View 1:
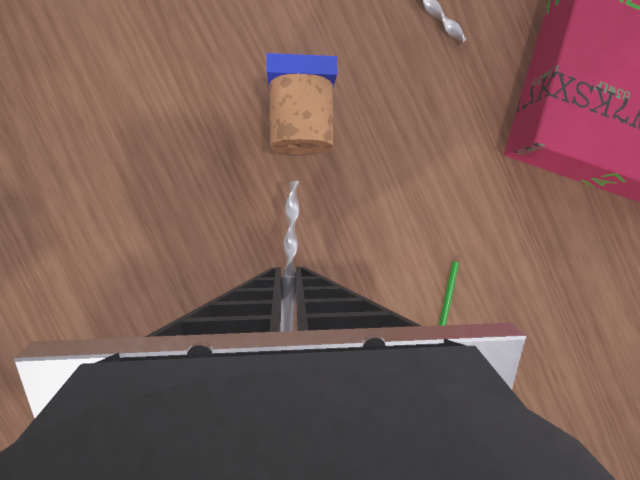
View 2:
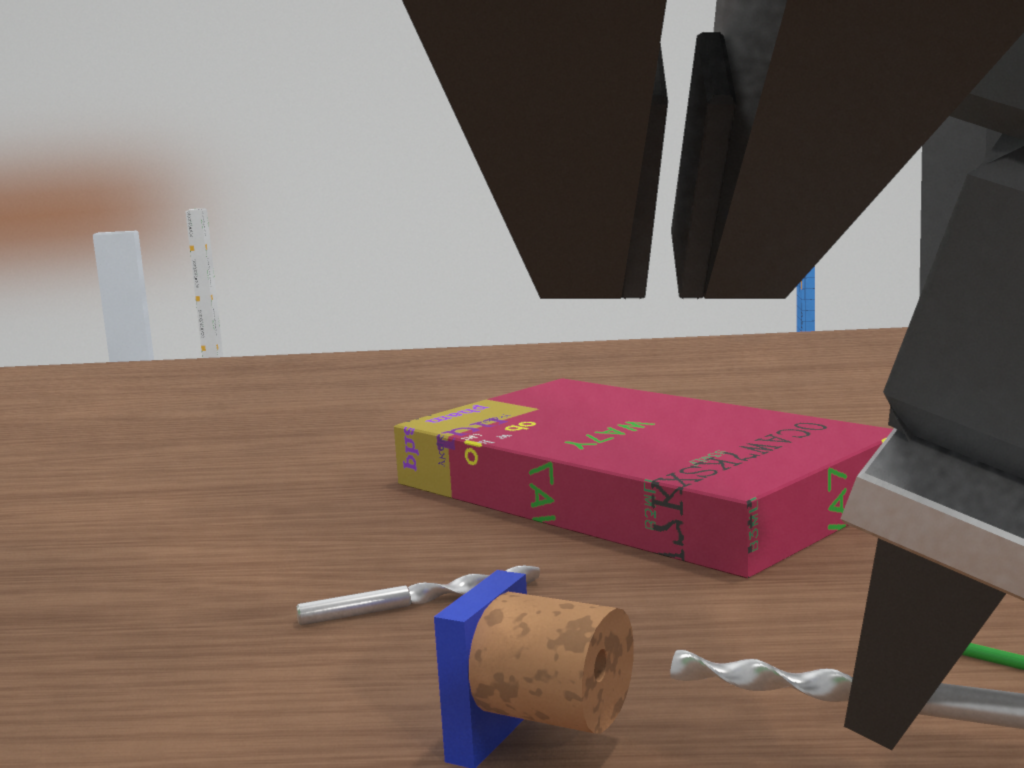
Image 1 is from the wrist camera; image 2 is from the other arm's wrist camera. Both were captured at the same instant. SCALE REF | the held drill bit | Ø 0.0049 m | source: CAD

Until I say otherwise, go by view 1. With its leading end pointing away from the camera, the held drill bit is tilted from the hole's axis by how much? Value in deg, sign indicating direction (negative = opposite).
+4

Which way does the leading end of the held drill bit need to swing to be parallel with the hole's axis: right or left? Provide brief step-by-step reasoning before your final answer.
Leading end at (293, 182)
30 mm back along its center line: (289, 269)
If it were straight, that would be at (294, 269)
The difference has a component of 5.3 px left
At about 2.94 px/mm, that's 5.3 / 2.94 = 1.8 mm
Its back end leans asin(1.8 / 30) = 3° that way, so its leading end points right
=> left

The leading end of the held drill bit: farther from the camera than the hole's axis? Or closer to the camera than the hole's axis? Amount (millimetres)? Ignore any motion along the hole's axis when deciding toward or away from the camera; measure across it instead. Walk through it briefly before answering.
View 1: leading end at (293, 182), hole at (293, 145)
View 2: leading end at (674, 664), hole at (600, 665)
Let g be the gap along the axis, d the offset away from view 1's camera, and s the offset to the right in view 1
s ≈ 0.1 mm
In view 1 it looks 12.2 mm out along the axis: 0.97 g + 0.26 d = 12.2
In view 2 it looks -2.2 mm across the axis (down is positive): 0.87 d - 0.49 s = -2.2
Solving: g = 13.2 mm, d = -2.5 mm
=> closer, 2.5 mm
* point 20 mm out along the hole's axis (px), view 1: (293, 202)
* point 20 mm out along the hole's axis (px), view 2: (714, 685)
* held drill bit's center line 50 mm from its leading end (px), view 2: (997, 707)
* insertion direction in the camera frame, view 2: [-0.89, -0.05, 0.46]
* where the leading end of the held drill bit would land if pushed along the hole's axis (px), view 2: (600, 651)
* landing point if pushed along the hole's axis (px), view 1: (293, 143)

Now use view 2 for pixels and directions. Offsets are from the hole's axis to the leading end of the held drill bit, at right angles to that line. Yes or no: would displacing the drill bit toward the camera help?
No

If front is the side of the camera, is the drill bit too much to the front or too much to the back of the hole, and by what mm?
Too much to the front, 1.1 mm.
